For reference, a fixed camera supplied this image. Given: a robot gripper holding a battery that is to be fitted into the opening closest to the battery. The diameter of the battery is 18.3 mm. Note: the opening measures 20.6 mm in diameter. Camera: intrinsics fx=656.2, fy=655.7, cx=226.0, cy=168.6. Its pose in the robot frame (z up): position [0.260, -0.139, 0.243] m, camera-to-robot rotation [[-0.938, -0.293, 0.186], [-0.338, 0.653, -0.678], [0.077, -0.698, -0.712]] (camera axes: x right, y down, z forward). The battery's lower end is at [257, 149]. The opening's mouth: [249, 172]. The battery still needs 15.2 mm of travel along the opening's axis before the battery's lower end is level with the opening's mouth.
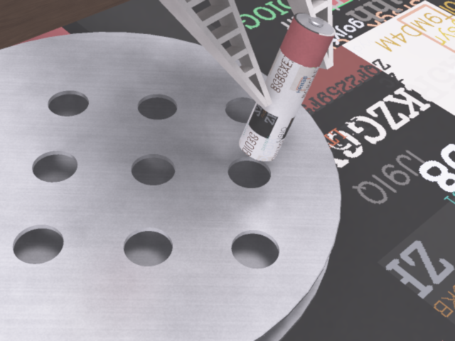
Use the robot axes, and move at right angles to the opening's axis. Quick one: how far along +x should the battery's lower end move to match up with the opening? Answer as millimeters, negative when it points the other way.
2

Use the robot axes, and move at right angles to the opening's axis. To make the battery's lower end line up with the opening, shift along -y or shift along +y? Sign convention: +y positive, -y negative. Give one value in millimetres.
1

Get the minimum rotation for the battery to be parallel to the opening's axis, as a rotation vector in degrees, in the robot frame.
[-14, 11, 0]

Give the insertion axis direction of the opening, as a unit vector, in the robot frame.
[0.00, 0.00, -1.00]

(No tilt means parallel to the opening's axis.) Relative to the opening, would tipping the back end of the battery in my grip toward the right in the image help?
No

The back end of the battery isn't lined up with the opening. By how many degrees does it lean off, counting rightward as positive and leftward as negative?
+14°

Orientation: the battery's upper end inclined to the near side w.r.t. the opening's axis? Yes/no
No
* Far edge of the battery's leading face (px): [257, 138]
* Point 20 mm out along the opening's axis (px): [253, 141]
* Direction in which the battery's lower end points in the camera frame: [-0.34, 0.77, 0.55]
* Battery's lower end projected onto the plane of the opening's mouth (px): [253, 172]
